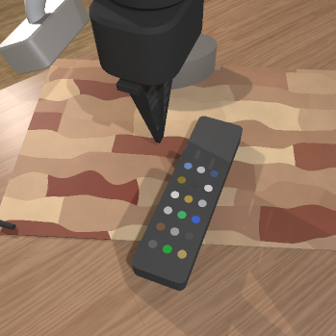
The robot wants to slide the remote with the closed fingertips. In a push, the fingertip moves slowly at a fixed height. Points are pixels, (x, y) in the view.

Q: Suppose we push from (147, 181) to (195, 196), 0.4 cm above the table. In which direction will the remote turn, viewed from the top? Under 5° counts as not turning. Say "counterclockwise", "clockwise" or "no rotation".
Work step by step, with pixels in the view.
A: In the view, it goes mostly right.
The center of mass is at (193, 193).
The push's line passes through the center of mass.
Pushing right, through the center of mass, slides it with almost no turn.
Answer: no rotation
